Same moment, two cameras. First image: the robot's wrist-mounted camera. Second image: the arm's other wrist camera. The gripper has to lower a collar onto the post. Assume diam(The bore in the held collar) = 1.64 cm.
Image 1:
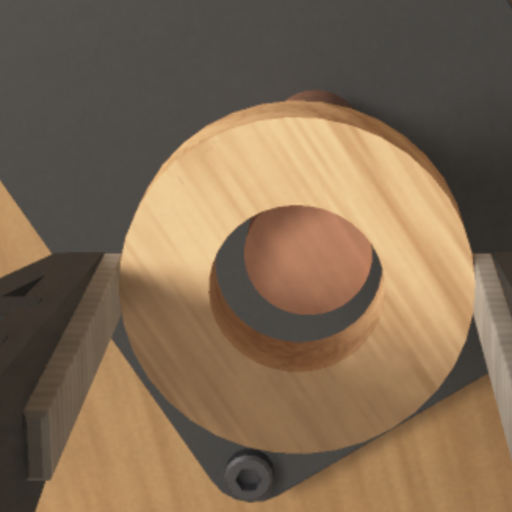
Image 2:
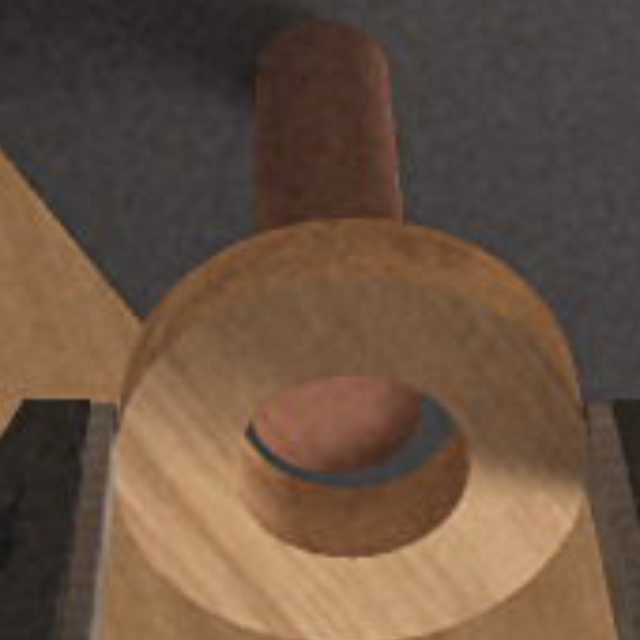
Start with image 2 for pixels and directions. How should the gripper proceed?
It's lined up and straight, so guide it straight on.
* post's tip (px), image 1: (308, 254)
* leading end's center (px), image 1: (299, 263)
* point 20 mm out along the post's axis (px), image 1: (301, 355)
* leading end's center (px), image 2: (348, 401)
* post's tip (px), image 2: (336, 407)
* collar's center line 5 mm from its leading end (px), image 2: (351, 459)
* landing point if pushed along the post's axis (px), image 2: (348, 399)
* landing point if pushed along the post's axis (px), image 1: (299, 262)
